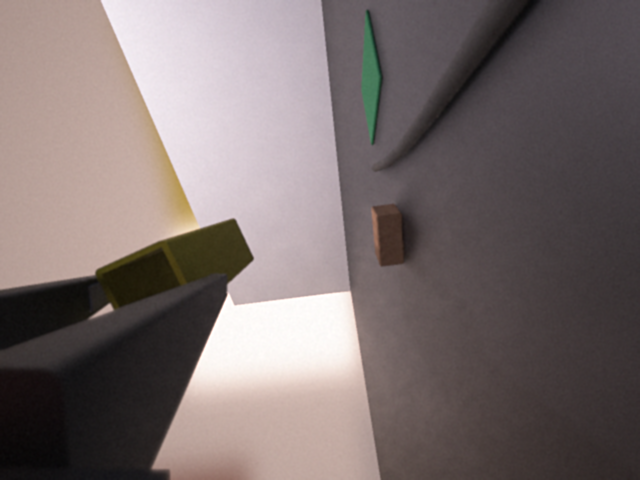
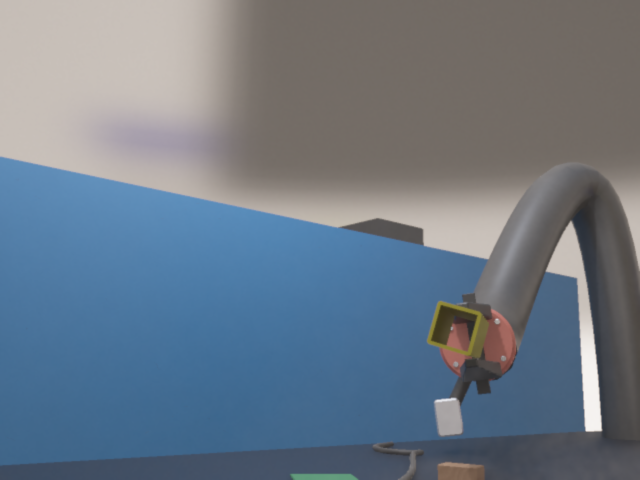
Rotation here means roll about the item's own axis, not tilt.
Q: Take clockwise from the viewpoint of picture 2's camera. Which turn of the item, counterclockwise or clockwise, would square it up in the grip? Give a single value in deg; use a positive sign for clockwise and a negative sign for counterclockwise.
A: -24

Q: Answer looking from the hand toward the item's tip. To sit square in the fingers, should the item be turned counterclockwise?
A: No

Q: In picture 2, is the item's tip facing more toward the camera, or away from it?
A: Toward

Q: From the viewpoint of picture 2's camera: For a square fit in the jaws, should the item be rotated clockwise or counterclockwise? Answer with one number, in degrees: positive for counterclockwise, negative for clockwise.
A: 24

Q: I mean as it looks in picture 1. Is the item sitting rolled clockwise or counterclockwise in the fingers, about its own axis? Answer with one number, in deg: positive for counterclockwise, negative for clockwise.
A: 24
